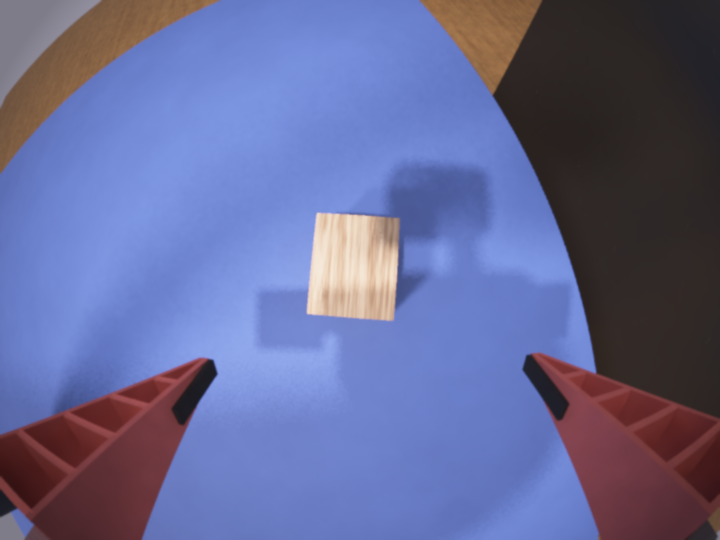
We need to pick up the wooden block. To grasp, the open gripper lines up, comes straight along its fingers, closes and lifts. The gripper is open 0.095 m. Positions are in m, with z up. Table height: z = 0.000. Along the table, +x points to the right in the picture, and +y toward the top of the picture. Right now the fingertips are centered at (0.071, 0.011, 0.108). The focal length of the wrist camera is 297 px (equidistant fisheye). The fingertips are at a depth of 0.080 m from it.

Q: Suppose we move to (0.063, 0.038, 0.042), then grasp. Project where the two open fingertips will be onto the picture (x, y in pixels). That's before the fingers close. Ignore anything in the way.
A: (264, 292) and (447, 289)

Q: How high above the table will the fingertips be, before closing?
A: 0.042 m

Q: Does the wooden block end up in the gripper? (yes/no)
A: yes
